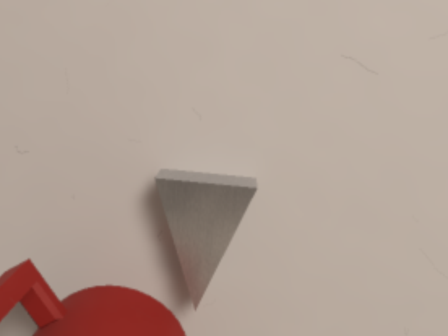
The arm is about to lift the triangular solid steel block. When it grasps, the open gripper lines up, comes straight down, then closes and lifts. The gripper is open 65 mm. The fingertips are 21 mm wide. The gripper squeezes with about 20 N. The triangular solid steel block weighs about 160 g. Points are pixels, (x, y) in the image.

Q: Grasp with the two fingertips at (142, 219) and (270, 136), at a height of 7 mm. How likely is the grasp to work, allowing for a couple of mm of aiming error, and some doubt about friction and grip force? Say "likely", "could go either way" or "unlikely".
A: could go either way
